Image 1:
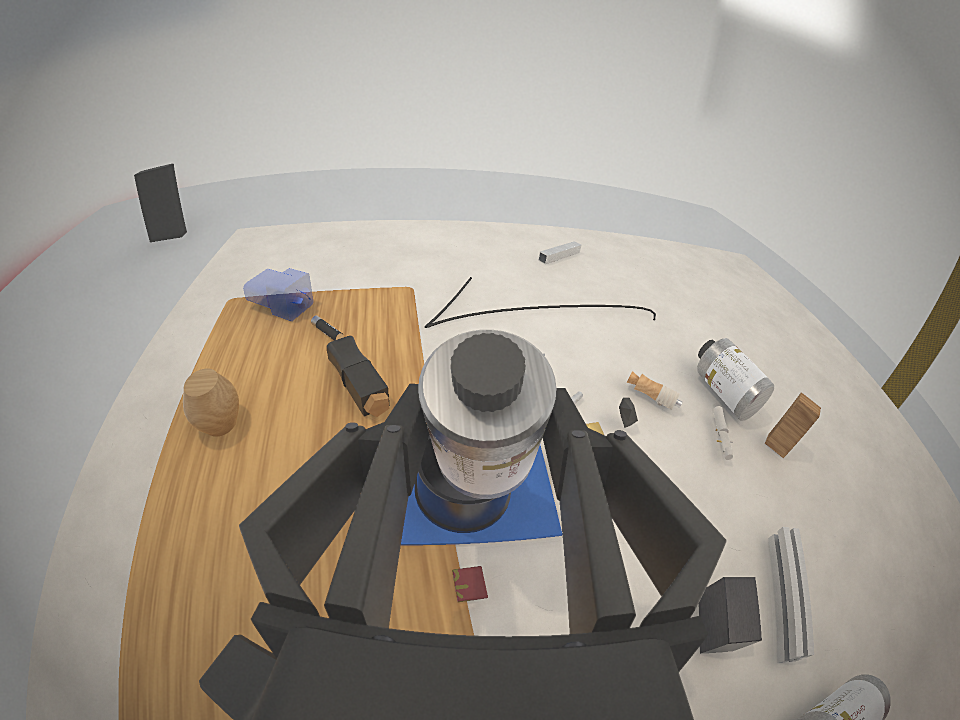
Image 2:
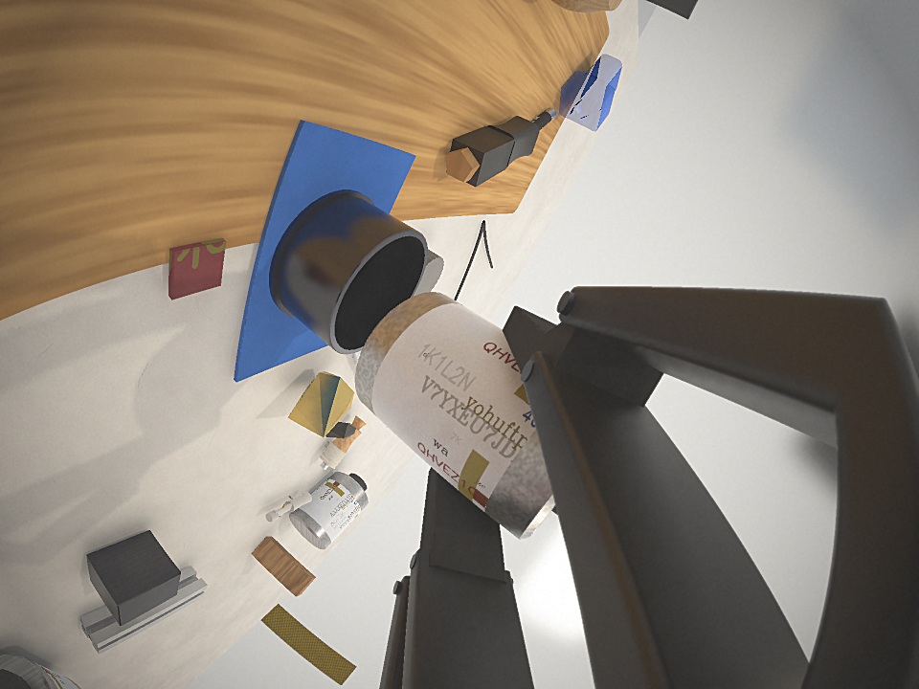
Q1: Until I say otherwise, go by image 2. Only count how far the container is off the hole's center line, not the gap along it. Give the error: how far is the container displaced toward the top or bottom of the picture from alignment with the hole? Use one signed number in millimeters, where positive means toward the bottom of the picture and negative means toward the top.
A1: +12.5 mm

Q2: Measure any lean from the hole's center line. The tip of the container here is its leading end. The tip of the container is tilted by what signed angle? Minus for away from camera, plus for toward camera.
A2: -16°

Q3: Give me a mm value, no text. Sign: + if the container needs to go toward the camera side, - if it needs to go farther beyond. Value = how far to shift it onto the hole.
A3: -8.7
